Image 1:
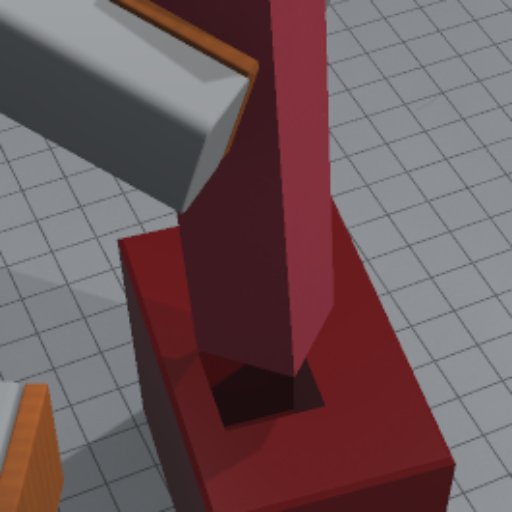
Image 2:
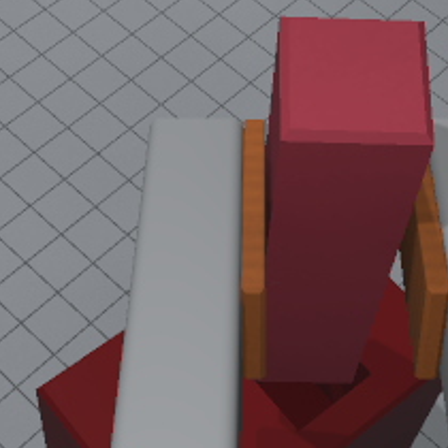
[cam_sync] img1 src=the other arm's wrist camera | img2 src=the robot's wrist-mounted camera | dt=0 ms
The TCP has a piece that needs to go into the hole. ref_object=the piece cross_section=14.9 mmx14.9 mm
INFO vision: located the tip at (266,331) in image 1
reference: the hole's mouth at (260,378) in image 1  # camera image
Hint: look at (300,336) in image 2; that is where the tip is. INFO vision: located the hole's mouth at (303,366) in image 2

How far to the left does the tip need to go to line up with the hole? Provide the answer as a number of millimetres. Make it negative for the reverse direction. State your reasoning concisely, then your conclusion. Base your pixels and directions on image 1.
Tip at (266,331), hole at (260,378)
Gap along the axis ≈ 9.6 mm
Pushed straight in, it lands at (267,371)
Its miss has a component of 6.9 px to the right
Scale that way ≈ 6.68 px/mm
Offset = 6.9 / 6.68 = 1.0 mm
So: 1.0
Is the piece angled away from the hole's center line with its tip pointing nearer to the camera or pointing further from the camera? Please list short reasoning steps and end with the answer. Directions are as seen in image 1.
Tip at (266,331)
50 mm back along its center line: (240,28)
If it were straight, that would be at (261,45)
The difference has a component of 18.3 px further from the camera
At about 5.77 px/mm, that's 18.3 / 5.77 = 3.2 mm
Its upper end leans asin(3.2 / 50) = 4° that way, so its tip points nearer to the camera
So: nearer
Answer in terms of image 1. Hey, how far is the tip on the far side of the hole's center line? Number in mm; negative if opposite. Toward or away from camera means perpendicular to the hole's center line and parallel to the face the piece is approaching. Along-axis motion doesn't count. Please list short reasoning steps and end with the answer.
Image 1: tip at (266,331), hole at (260,378)
Image 2: tip at (300,336), hole at (303,366)
Let g be the gap along the axis, d the offset away from image 1's camera, and s the offset to the right in image 1
s ≈ 1.0 mm
In image 1 it looks 6.9 mm out along the axis: 0.61 g + 0.79 d = 6.9
In image 2 it looks 4.1 mm out along the axis: 0.43 g - 0.58 d + 0.69 s = 4.1
Solving: g = 9.7 mm, d = 1.3 mm
So: 1.3
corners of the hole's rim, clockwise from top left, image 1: (197,352), (294,329), (325,406), (225,431)
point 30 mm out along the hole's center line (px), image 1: (257,238)
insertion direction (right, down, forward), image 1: [-0.01, 0.55, 0.83]
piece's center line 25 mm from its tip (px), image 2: (315,265)
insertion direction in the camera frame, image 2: [-0.09, 0.54, 0.84]
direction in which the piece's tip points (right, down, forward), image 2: [-0.05, 0.48, 0.87]
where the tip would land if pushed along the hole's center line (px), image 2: (293,363)
